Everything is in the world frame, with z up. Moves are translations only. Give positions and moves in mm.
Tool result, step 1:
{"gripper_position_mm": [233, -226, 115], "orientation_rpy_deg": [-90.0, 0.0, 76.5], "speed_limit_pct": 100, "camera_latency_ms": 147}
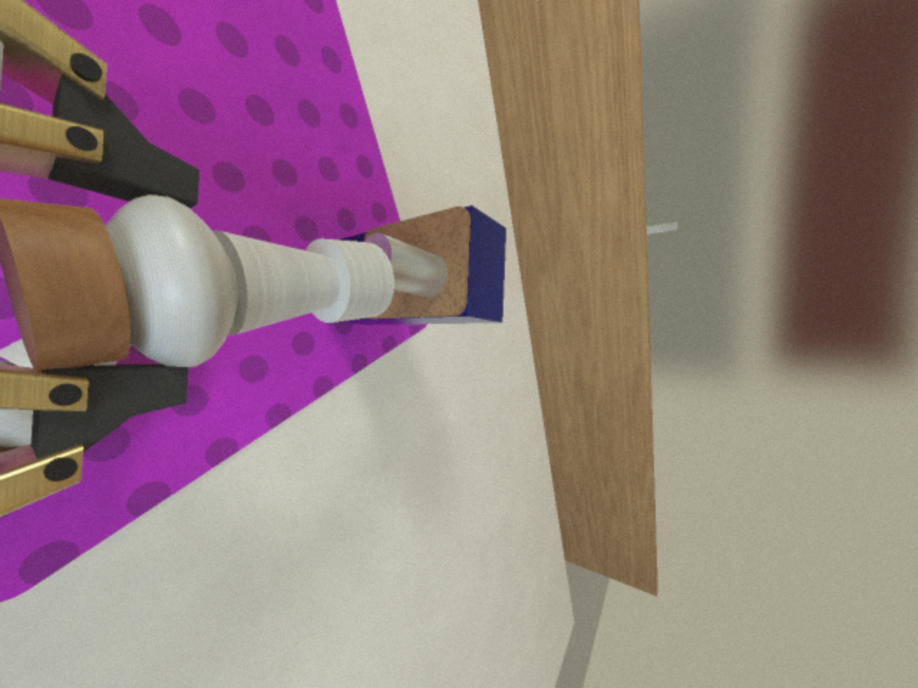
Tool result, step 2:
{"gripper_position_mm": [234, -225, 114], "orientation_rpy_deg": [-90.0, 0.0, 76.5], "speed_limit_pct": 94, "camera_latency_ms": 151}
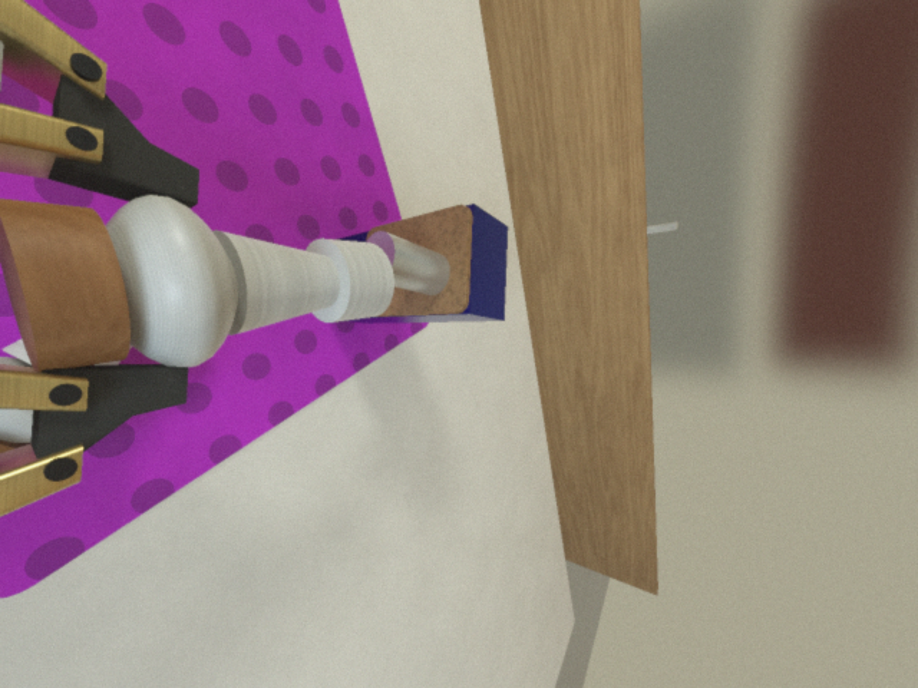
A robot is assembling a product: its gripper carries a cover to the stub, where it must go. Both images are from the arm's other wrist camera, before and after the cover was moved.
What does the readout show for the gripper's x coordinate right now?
234
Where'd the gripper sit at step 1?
[233, -226, 115]
